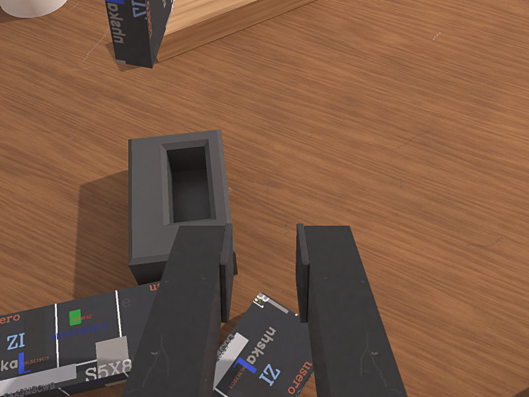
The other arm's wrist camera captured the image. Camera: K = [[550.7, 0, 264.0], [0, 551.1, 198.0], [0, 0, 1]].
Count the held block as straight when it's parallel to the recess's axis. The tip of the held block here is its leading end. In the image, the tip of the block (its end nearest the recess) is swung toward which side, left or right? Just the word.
left
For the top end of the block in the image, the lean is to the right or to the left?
right
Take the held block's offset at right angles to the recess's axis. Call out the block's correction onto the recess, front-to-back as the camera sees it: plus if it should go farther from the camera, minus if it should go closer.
-21.5 mm
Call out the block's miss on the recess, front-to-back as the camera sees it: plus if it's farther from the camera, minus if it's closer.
+21.5 mm
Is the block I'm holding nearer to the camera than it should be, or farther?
It's farther than it should be.
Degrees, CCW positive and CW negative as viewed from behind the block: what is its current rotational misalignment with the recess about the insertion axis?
-16°
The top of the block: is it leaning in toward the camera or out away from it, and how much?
In toward the camera, 3 degrees
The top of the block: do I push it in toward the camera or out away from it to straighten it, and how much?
Out away from the camera, 3 degrees
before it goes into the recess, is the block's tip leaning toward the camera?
no
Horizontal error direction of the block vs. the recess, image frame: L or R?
L
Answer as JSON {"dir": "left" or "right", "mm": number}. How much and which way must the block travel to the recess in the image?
{"dir": "right", "mm": 1.9}
